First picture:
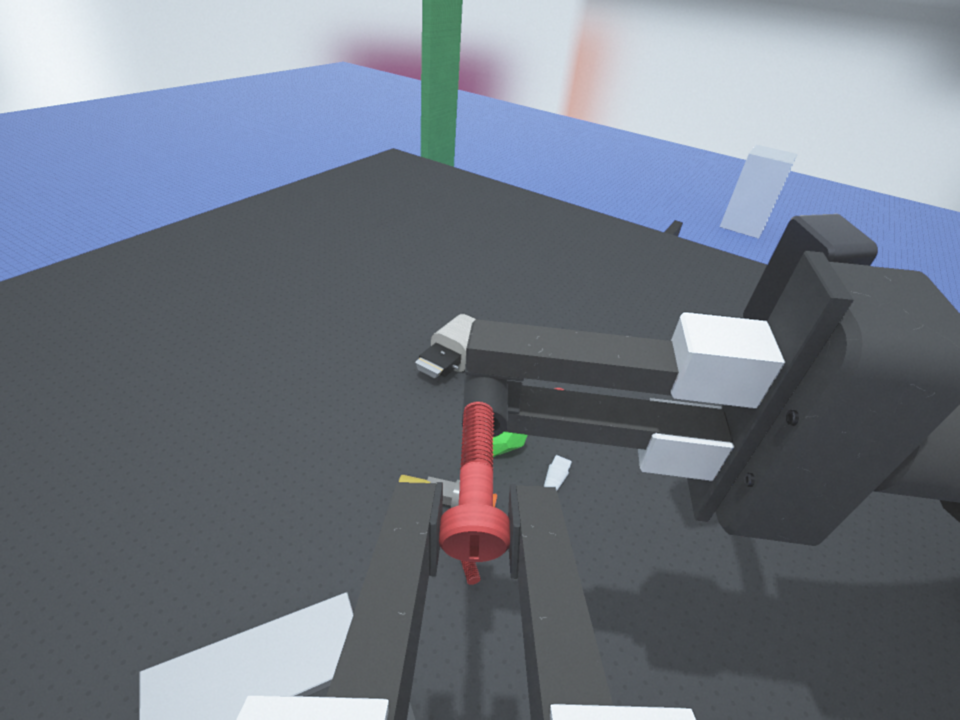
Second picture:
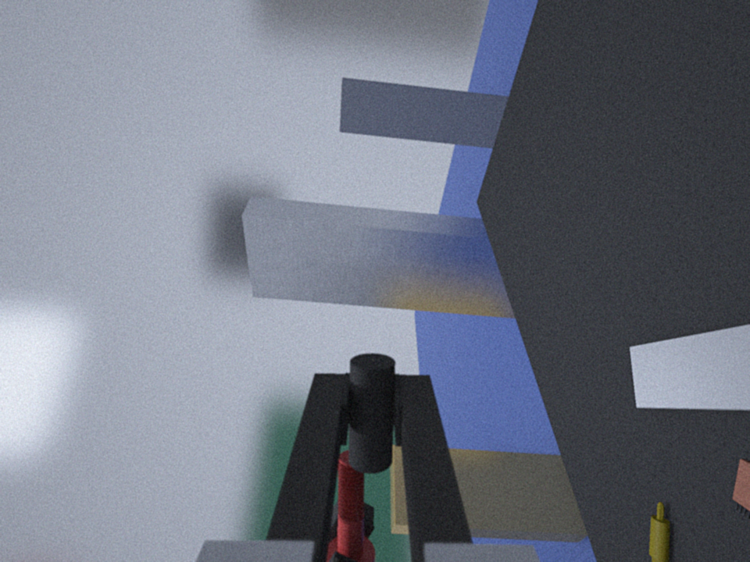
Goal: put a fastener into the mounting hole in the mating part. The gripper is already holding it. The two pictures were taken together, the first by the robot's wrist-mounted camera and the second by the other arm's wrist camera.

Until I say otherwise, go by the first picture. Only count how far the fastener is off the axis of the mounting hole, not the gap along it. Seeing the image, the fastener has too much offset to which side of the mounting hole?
The left

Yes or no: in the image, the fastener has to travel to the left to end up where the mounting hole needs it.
No

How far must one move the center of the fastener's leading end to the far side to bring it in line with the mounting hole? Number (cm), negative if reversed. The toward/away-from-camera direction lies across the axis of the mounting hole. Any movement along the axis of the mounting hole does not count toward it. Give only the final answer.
0.7

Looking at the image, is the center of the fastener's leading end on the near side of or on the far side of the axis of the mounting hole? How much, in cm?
near side, 0.7 cm

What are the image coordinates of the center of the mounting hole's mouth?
[484, 424]

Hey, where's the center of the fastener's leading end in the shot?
[478, 411]

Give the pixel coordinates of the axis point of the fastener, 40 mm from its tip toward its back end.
[475, 521]

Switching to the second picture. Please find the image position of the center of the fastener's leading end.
[351, 456]

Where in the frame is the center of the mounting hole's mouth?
[370, 460]

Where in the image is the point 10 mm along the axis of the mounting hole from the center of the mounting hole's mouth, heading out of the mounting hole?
[370, 485]

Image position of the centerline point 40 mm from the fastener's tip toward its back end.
[350, 551]

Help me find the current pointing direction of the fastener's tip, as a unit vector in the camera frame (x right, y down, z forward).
[0.02, -0.98, -0.17]

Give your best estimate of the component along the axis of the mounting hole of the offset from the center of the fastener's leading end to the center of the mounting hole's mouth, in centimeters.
0.0 cm

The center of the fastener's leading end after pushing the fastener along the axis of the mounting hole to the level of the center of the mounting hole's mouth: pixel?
[351, 456]

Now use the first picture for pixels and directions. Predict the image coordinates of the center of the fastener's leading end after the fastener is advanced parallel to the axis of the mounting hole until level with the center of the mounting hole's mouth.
[478, 411]
